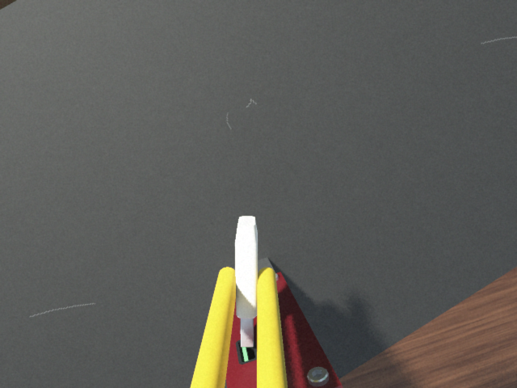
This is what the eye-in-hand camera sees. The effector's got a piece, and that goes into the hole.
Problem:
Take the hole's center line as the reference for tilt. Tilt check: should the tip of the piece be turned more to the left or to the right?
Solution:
right
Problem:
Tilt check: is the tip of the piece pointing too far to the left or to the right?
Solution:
left
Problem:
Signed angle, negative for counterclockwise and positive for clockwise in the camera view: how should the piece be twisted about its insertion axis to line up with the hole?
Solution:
-9°
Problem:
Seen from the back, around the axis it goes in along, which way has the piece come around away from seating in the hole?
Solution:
Clockwise
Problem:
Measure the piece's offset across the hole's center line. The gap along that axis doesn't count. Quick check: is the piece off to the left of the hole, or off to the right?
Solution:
It's off to the right.
